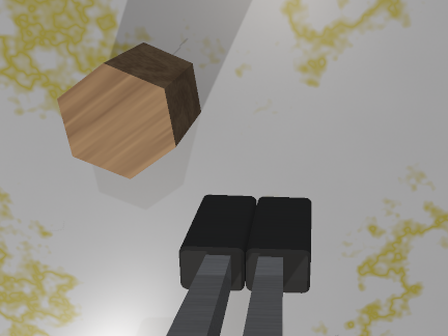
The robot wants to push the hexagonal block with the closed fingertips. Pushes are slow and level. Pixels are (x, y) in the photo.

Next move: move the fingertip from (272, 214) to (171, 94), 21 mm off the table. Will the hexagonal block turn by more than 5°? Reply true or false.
true
